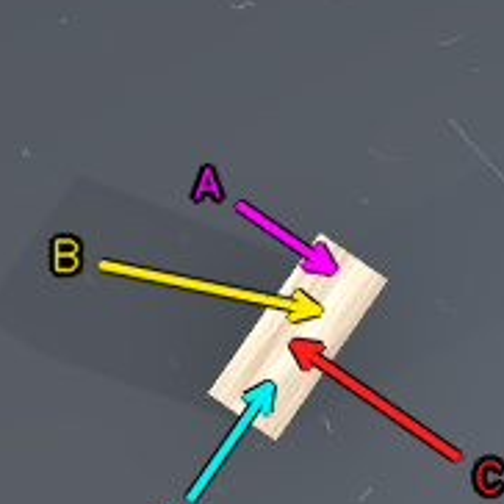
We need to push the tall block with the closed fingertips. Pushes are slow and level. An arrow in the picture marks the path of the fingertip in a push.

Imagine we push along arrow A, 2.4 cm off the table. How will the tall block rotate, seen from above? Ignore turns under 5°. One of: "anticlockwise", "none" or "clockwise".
clockwise
